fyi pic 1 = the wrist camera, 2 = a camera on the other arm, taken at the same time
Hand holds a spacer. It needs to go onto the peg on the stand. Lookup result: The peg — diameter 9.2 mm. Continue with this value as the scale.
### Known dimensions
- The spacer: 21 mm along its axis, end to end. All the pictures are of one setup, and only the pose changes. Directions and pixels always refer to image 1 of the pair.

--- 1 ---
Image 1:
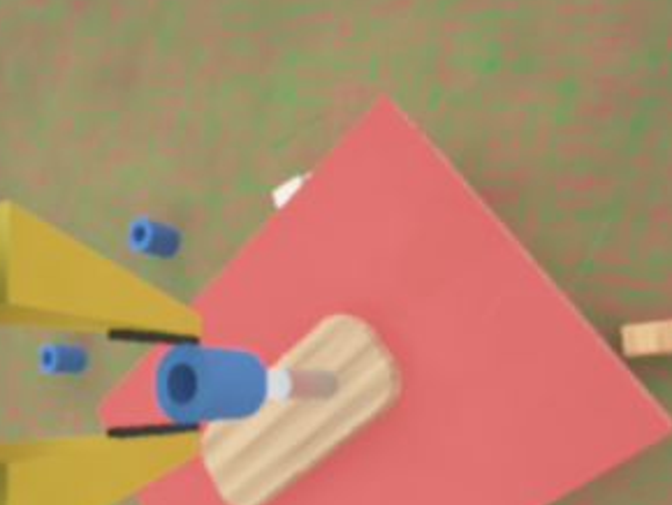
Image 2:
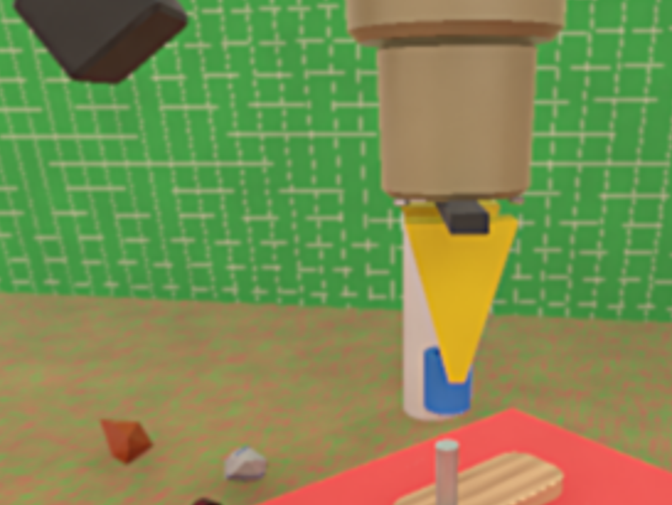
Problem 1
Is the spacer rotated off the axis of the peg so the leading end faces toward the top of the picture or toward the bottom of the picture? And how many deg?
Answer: 0 degrees

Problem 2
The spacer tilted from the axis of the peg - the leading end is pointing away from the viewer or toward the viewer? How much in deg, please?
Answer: 0 degrees

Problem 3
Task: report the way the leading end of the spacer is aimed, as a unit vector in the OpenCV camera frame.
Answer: [0.54, 0.00, 0.84]

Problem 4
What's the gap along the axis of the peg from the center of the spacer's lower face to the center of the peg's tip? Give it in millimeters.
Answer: 16.8 mm

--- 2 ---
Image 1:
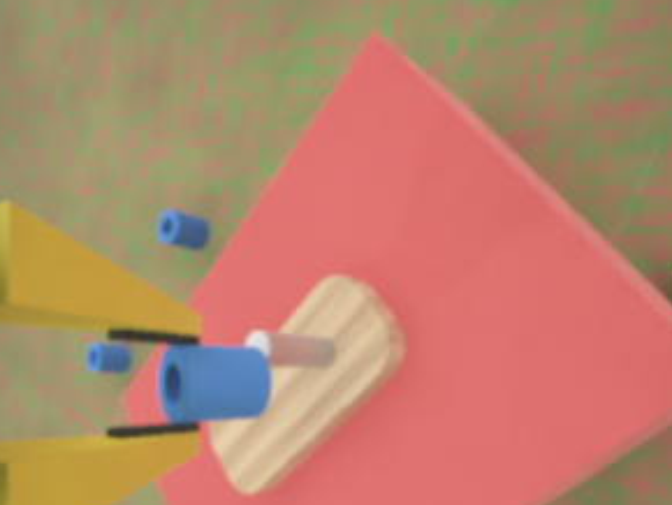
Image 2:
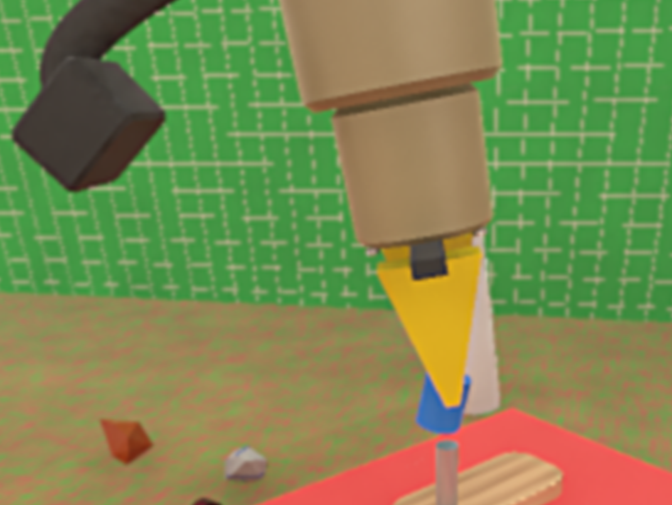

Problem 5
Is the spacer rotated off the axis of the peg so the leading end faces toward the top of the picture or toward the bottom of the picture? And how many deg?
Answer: Up, 1 degree

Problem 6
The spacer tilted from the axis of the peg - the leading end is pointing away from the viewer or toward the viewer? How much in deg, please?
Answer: Toward, 13 degrees

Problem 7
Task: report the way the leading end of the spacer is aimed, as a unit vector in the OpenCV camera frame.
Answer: [0.81, -0.02, 0.58]

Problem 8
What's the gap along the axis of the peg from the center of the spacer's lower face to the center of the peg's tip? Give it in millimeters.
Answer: 4.9 mm

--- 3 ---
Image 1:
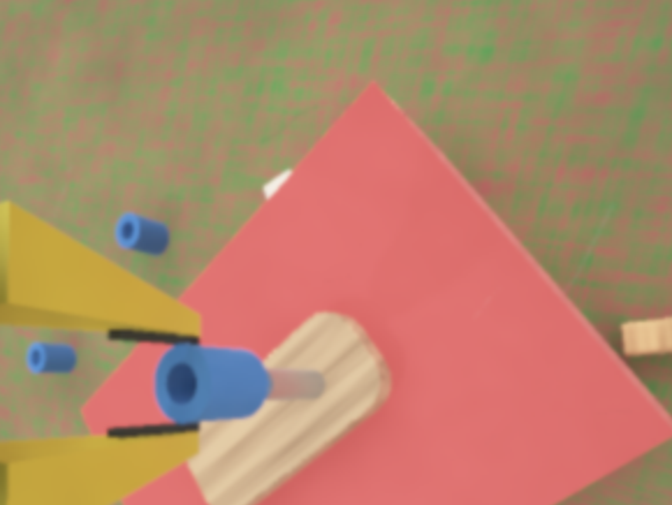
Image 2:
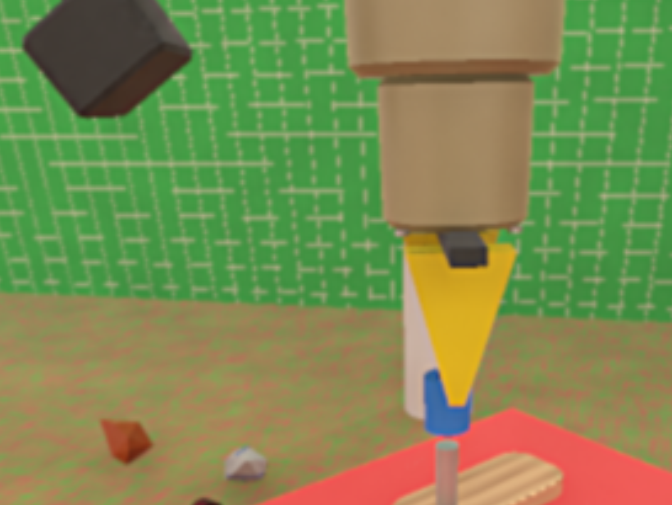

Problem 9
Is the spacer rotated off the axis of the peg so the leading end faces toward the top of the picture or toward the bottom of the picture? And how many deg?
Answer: 0 degrees

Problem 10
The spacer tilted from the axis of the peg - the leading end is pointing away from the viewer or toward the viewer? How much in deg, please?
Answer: 0 degrees

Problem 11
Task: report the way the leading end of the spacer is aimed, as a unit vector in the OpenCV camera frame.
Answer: [0.55, 0.00, 0.84]

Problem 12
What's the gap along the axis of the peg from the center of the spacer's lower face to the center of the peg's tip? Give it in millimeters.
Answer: 7.8 mm

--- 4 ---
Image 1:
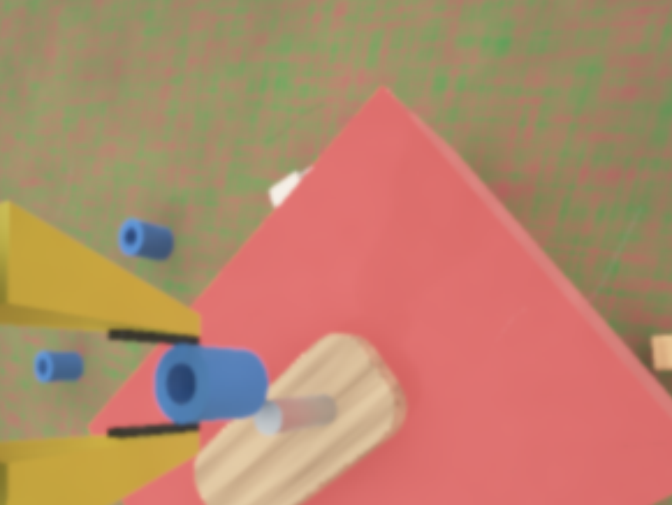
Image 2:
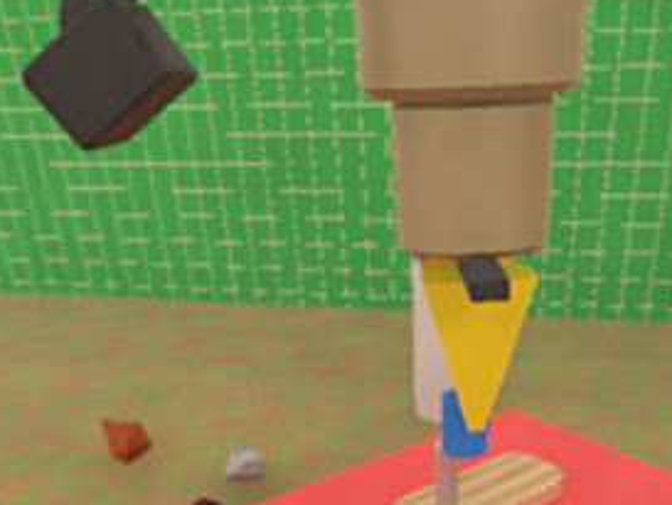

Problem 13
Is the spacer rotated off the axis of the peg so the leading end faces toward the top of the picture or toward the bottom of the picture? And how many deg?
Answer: Down, 2 degrees

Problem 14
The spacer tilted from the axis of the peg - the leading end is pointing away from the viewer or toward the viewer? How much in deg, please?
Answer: 0 degrees

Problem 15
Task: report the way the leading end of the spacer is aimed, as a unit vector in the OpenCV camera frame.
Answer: [0.57, 0.00, 0.82]

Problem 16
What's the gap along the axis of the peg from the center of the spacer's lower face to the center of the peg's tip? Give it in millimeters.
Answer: 2.8 mm

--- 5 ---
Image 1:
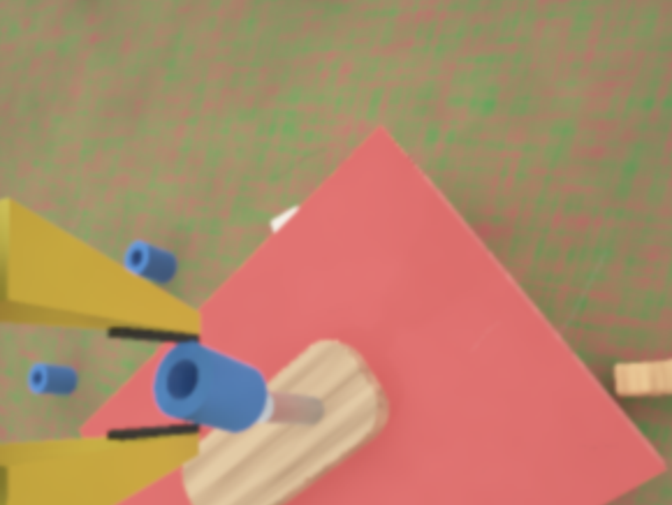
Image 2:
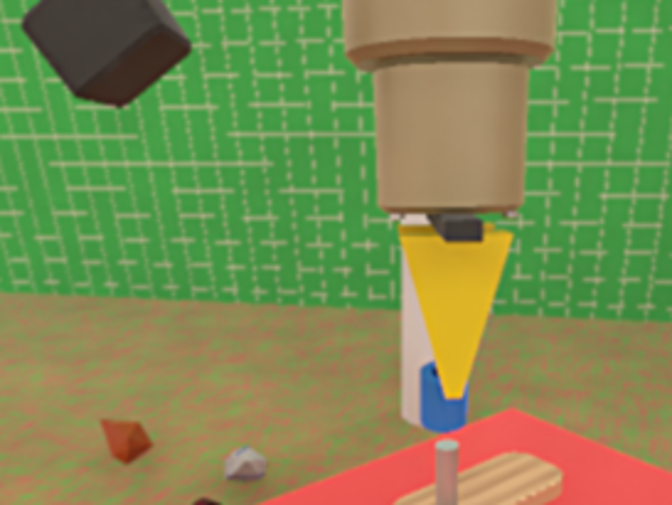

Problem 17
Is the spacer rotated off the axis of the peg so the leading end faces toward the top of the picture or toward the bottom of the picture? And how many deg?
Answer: Down, 8 degrees

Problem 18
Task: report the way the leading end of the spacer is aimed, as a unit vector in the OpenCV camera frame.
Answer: [0.52, 0.23, 0.82]

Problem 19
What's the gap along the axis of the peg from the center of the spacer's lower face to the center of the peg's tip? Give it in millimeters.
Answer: 11.3 mm
